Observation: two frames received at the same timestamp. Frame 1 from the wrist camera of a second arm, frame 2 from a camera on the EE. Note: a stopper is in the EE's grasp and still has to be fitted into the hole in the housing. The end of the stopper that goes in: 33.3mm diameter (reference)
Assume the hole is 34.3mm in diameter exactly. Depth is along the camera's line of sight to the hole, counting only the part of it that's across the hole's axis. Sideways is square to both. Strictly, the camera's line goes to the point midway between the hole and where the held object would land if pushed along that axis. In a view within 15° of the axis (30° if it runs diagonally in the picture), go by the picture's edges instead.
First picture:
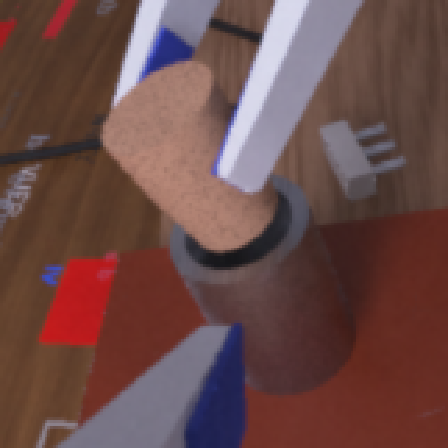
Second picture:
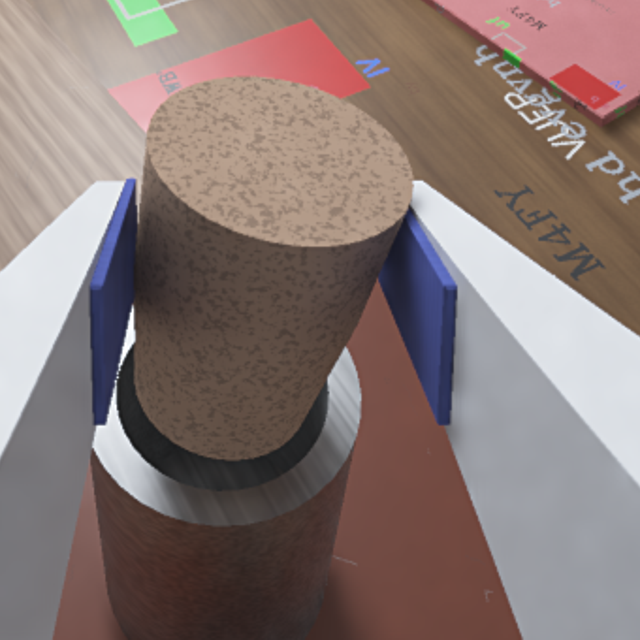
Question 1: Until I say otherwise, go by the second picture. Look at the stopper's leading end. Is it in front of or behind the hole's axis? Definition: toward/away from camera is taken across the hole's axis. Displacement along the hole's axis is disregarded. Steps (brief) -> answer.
The second picture: leading end at (222, 381), hole at (222, 387)
The first picture: leading end at (236, 214), hole at (237, 225)
Let g be the gap along the axis, d the offset away from the second picture's camera, and s the offset to the right in the second picture
s ≈ -0.1 mm
In the second picture it looks 0.9 mm out along the axis: 0.55 g + 0.84 d = 0.9
In the first picture it looks 3.2 mm out along the axis: 0.74 g - 0.39 d + 0.55 s = 3.2
Solving: g = 3.7 mm, d = -1.3 mm
Answer: In front
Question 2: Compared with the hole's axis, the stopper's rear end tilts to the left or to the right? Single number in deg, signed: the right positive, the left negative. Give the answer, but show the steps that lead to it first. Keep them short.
Leading end at (222, 381)
30 mm back along its center line: (258, 240)
If it were straight, that would be at (226, 253)
The difference has a component of 31.3 px to the right
At about 7.23 px/mm, that's 31.3 / 7.23 = 4.3 mm
Its rear end leans asin(4.3 / 30) = 8° that way, so its leading end points to the left
Answer: 8
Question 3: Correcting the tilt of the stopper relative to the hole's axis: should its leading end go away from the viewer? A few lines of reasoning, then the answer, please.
Leading end at (222, 381)
30 mm back along its center line: (258, 240)
If it were straight, that would be at (226, 253)
The difference has a component of 16.1 px away from the viewer
At about 5.52 px/mm, that's 16.1 / 5.52 = 2.9 mm
Its rear end leans asin(2.9 / 30) = 6° that way, so its leading end points toward the viewer
Answer: Yes
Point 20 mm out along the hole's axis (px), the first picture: (215, 179)
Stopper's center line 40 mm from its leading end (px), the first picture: (167, 121)
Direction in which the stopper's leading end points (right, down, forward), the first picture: [0.39, 0.63, 0.67]
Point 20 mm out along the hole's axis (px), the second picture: (225, 308)
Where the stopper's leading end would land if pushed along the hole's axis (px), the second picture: (221, 394)
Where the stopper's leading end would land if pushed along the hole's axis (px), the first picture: (240, 222)
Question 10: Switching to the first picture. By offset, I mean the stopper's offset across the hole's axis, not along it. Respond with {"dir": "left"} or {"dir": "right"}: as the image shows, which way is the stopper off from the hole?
{"dir": "right"}
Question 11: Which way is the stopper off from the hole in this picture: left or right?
right
